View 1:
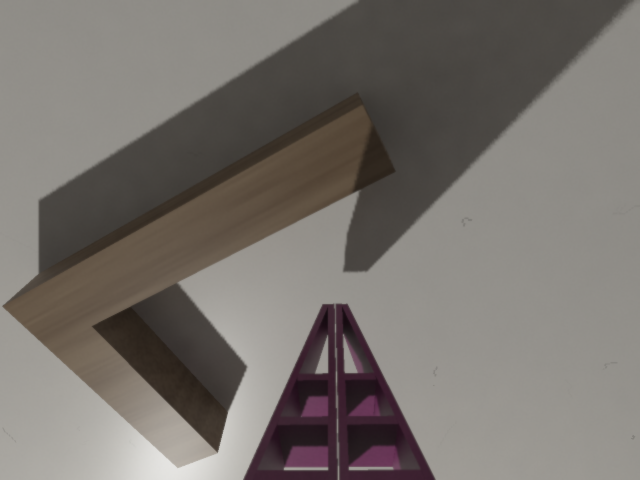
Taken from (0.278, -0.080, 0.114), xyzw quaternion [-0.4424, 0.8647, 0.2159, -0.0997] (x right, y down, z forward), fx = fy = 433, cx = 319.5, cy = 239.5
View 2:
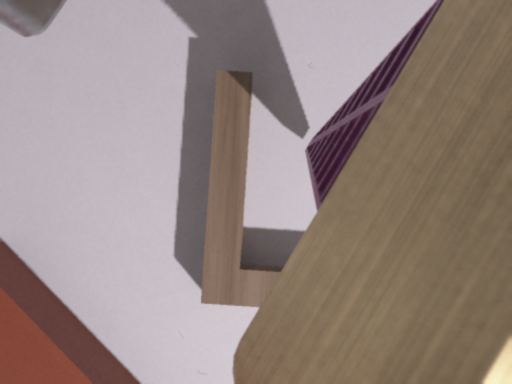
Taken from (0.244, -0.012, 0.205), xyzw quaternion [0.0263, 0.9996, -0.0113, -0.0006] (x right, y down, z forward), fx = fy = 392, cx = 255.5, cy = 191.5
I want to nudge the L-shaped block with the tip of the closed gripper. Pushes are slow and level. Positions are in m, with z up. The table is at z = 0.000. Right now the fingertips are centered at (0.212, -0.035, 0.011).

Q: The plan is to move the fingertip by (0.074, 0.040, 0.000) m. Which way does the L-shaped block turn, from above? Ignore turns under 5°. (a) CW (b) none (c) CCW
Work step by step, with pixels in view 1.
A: The push goes from (335, 316) to (45, 198).
In view 1, it goes mostly left.
The center of mass is at (173, 292). Projected to the push's height, it's at (171, 296).
The push's line passes above the center of mass.
Pushing left, above the center of mass, turns it counterclockwise.
Answer: c
